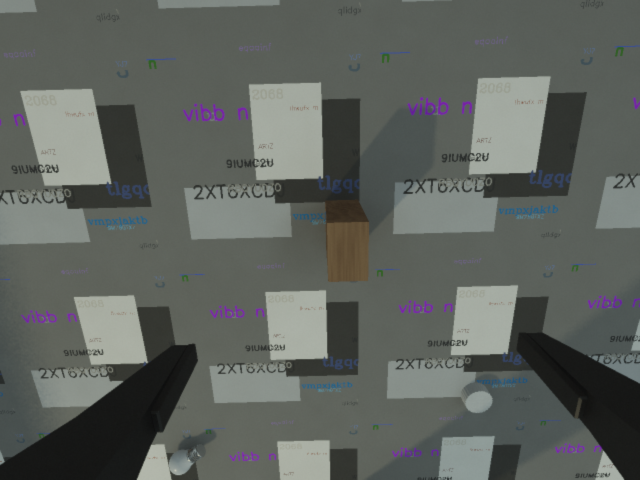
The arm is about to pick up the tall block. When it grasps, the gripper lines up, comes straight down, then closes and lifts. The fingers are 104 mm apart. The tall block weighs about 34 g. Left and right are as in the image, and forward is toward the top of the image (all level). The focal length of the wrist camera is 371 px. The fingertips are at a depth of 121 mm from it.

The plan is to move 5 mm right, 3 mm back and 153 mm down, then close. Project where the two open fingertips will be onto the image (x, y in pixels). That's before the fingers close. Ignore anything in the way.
[269, 228] and [414, 222]

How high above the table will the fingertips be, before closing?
12 mm

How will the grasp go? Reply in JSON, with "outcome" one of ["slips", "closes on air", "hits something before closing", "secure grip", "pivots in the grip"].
{"outcome": "secure grip"}
